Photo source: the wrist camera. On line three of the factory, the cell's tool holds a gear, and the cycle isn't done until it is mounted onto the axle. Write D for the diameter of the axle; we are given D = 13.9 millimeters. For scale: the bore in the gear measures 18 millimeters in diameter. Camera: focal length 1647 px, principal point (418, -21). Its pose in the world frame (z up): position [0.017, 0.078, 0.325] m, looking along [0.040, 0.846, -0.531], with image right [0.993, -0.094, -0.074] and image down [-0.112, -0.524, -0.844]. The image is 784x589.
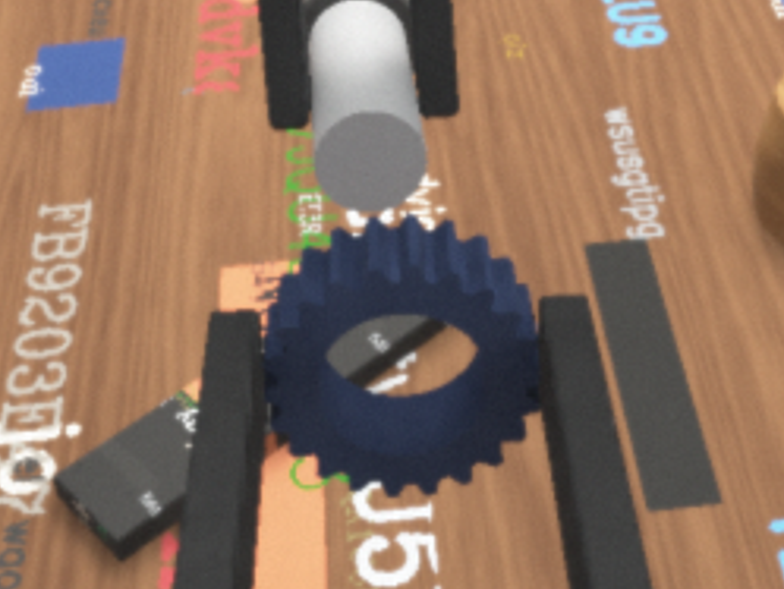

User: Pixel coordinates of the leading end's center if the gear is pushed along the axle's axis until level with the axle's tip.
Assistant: (387, 218)

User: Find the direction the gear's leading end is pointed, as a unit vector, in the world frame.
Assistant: [0.05, 0.99, -0.14]

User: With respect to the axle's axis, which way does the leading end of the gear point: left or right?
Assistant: Right

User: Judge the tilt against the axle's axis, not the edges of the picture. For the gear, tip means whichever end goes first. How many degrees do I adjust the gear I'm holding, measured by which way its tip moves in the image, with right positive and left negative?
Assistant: -3°

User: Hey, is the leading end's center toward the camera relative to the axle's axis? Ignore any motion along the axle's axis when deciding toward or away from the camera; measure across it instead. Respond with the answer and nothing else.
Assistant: No

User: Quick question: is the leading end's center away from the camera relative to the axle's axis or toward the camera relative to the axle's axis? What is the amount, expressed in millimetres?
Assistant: Away, 7.9 mm

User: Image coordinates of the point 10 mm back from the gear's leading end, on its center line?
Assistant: (403, 385)

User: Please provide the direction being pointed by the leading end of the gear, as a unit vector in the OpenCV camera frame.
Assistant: [-0.04, -0.40, 0.91]

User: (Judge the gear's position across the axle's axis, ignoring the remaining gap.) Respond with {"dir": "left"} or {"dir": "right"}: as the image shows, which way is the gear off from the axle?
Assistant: {"dir": "right"}

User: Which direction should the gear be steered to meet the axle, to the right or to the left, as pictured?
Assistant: It should be steered to the left.

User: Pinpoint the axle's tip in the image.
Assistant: (370, 162)

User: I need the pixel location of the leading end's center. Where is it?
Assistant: (400, 328)

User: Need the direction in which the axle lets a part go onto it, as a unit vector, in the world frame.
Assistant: [0.00, 0.98, -0.19]

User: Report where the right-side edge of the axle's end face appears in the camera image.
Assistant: (427, 155)

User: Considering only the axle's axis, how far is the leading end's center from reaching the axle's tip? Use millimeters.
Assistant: 24.8 mm
